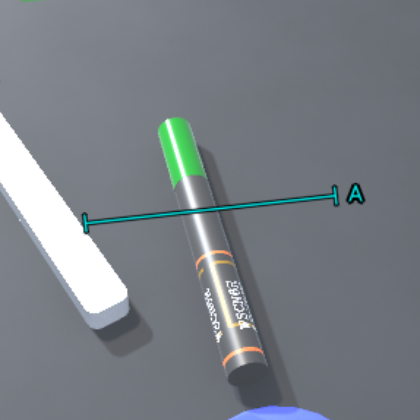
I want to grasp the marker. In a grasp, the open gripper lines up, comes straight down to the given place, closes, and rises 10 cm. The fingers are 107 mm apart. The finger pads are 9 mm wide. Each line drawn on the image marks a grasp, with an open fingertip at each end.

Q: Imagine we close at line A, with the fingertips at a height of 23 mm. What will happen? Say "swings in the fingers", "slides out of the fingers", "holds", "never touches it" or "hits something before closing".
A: never touches it
